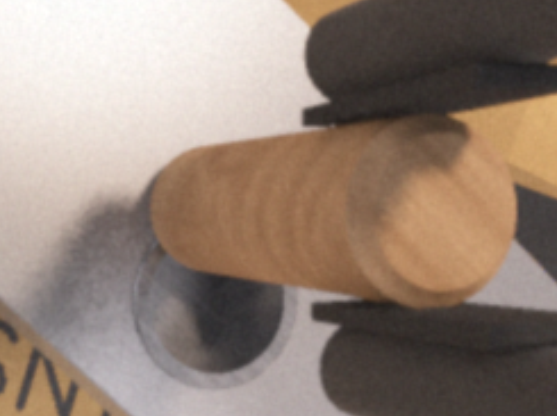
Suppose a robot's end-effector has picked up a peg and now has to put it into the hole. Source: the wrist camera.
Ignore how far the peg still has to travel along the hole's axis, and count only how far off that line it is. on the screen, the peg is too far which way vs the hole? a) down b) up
b

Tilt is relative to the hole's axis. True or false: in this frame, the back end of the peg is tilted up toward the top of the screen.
False

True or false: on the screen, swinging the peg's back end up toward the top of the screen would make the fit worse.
False

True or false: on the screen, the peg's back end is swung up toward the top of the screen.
False

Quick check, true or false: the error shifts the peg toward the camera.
True
